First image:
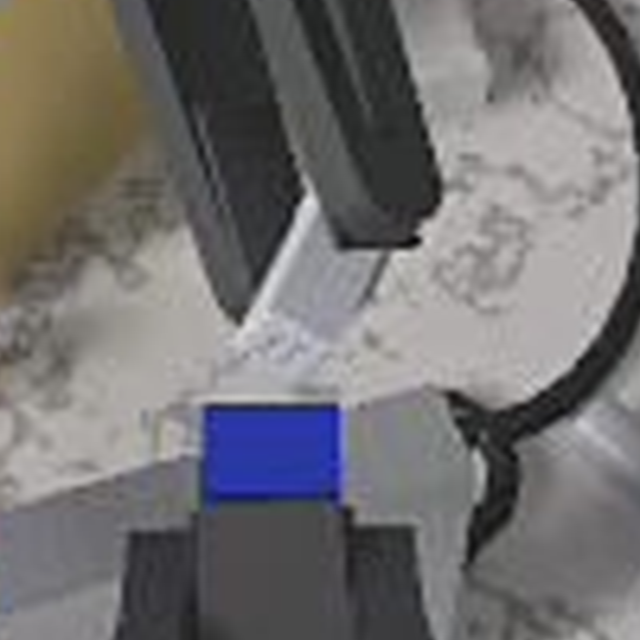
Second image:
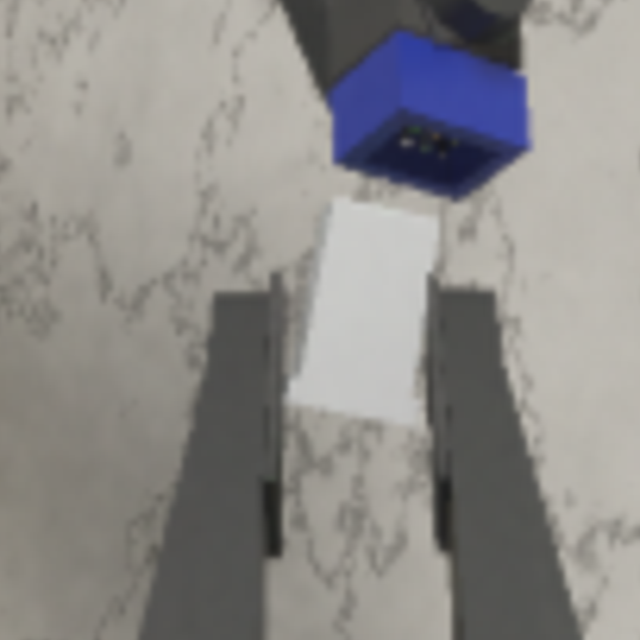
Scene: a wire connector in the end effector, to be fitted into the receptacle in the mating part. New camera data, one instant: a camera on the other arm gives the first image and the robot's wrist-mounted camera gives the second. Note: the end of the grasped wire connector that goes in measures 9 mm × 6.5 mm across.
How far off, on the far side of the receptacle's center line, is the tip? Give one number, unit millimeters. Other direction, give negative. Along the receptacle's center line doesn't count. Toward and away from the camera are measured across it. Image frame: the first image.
-4.6
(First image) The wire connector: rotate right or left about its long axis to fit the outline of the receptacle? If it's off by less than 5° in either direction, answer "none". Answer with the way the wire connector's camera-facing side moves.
Left
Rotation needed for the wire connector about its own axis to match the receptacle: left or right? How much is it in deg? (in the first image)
Left, 21°
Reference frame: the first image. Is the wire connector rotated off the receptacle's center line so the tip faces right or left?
Left
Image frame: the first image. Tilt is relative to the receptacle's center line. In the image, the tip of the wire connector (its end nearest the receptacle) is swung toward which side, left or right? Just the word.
left
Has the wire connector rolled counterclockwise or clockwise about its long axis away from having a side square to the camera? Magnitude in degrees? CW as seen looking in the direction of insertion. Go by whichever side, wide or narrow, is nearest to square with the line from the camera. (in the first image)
Unclear from this view: somewhere between 2° counterclockwise and 30° counterclockwise. I'd look again from closer, or from another side.
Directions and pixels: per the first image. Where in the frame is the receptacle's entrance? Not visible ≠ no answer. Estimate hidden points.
(270, 438)
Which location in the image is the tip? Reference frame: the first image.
(282, 349)
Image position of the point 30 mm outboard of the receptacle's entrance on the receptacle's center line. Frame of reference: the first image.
(266, 134)
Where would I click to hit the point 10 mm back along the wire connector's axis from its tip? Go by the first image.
(329, 253)
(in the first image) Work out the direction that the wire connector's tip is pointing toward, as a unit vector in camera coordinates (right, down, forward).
[-0.39, 0.71, -0.59]
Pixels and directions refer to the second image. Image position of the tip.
(381, 211)
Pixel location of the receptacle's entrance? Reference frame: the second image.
(431, 157)
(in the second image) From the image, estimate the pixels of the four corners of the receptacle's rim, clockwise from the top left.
(360, 161), (407, 123), (502, 153), (454, 189)
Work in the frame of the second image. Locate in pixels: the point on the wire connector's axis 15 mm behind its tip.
(347, 398)
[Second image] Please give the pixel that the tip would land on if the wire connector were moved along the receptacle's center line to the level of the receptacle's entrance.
(379, 149)
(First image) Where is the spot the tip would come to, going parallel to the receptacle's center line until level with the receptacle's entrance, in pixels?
(283, 414)
